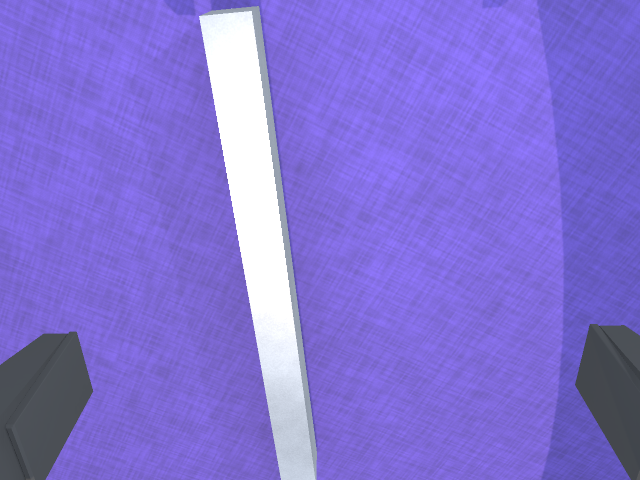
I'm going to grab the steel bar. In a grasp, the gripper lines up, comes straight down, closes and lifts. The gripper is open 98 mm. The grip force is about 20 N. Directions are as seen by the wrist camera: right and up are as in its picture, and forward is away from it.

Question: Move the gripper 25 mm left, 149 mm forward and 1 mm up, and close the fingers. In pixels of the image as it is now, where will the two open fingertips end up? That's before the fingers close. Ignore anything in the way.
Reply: (168, 289) and (376, 286)

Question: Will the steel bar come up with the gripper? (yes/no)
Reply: yes
